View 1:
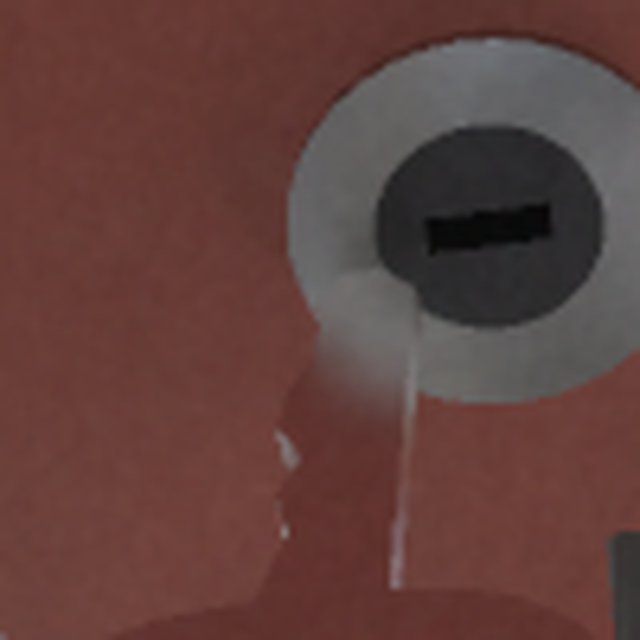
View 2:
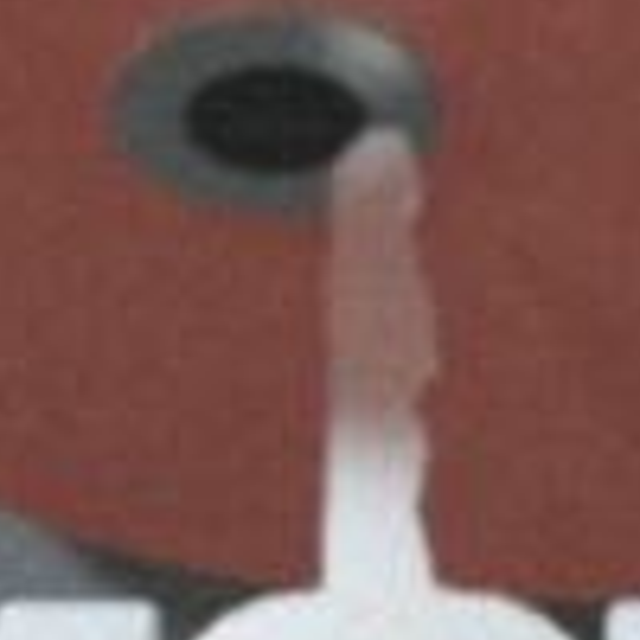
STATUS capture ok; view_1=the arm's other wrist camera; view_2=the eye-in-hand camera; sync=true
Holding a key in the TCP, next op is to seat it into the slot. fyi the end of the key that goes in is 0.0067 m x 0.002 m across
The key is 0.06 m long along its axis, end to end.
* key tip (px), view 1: (361, 287)
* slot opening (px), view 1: (488, 228)
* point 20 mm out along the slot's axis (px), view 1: (482, 400)
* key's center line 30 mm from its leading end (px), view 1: (323, 578)
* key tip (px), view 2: (383, 140)
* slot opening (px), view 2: (276, 121)
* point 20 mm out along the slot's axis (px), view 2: (268, 376)
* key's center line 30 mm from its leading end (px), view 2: (383, 546)
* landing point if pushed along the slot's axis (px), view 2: (383, 109)
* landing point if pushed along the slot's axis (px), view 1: (364, 267)
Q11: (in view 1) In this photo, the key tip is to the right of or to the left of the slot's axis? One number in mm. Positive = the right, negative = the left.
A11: -6.7
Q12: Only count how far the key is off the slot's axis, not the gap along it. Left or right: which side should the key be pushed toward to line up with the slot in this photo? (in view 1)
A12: right
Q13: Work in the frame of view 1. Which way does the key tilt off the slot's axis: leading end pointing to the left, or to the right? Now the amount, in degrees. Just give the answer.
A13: 0°
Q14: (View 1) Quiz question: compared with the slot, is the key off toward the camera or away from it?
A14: Away from it
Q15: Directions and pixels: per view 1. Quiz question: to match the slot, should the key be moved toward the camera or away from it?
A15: Toward it
